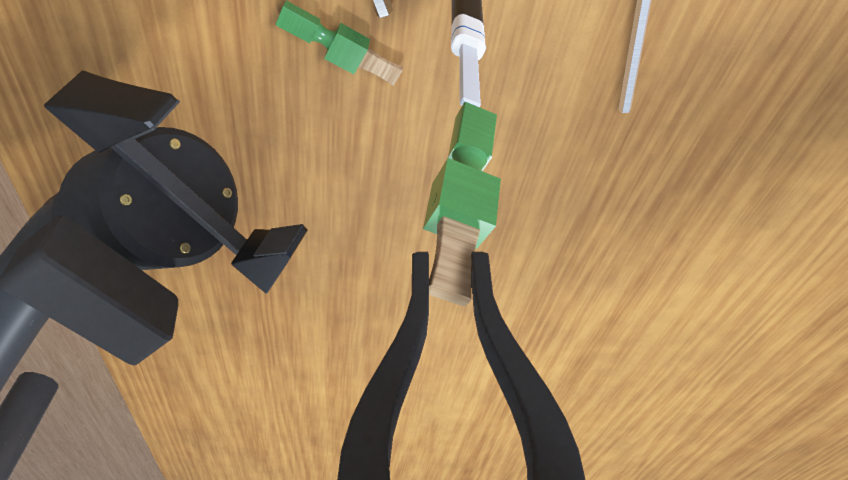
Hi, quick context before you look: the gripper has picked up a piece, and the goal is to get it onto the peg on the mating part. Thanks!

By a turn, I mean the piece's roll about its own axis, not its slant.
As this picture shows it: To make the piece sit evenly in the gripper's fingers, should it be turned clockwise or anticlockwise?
Anticlockwise
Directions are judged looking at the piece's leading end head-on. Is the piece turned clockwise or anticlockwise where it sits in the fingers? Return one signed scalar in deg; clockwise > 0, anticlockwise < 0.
-21
